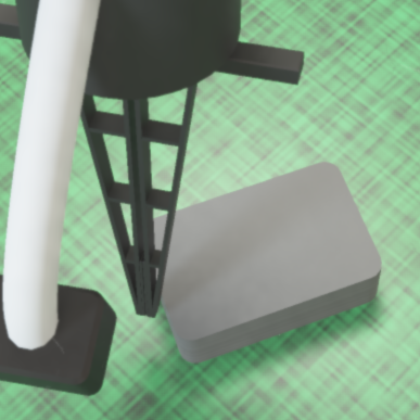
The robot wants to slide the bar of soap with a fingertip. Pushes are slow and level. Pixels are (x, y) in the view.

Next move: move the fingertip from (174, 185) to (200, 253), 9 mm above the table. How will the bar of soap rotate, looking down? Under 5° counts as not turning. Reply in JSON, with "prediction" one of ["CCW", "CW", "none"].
{"prediction": "CCW"}
